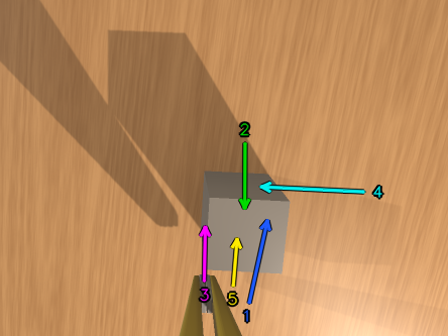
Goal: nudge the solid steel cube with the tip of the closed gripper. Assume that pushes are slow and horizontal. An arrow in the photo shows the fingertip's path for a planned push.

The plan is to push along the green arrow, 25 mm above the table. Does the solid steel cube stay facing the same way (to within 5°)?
Yes.
